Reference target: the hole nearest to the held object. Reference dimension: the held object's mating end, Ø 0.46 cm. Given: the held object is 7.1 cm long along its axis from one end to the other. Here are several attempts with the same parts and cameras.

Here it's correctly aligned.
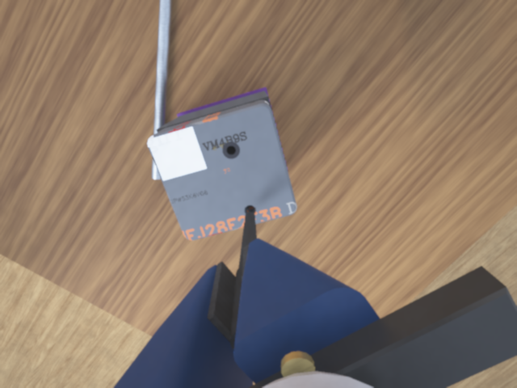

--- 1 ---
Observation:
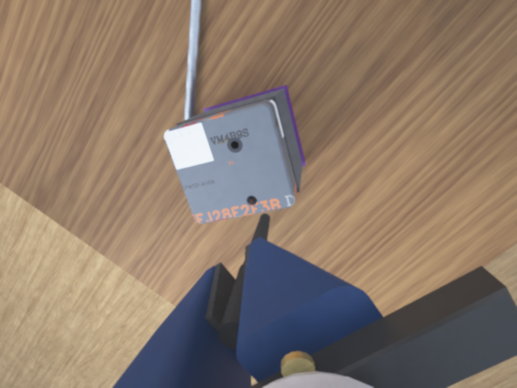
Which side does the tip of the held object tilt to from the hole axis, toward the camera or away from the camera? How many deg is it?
away, 3.7 deg

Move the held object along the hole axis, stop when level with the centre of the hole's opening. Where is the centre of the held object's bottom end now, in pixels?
(270, 200)

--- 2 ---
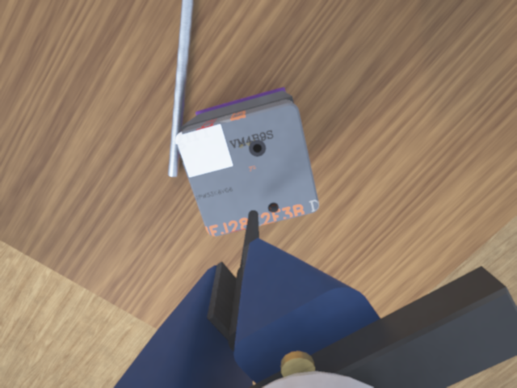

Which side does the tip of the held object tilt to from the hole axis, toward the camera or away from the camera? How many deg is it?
toward, 0.8 deg

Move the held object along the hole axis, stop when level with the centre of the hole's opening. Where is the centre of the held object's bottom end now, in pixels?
(253, 206)
